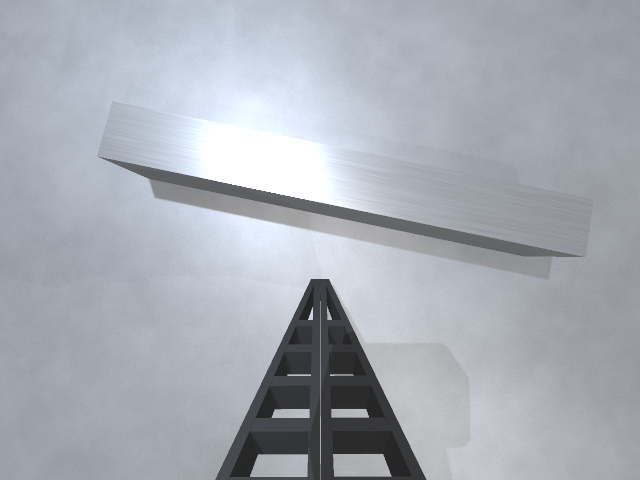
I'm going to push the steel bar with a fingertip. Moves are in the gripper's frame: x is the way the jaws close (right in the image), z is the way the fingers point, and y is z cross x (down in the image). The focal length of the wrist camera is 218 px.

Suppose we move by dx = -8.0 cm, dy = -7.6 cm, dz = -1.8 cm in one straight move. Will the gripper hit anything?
No

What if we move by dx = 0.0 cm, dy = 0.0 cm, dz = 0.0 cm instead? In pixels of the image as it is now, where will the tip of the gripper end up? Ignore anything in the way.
[320, 287]

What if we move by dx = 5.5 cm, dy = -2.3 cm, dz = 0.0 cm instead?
[434, 250]

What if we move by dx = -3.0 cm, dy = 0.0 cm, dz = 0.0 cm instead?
[262, 287]
